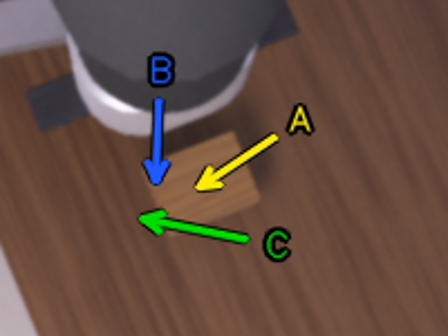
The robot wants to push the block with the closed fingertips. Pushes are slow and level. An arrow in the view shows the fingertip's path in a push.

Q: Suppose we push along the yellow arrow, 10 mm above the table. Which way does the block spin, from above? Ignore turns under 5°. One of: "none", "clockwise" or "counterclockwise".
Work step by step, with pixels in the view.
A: The push goes from (274, 137) to (199, 186).
In the view, it goes mostly left.
The center of mass is at (201, 184).
The push's line passes through the center of mass.
Pushing left, through the center of mass, slides it with almost no turn.
Answer: none
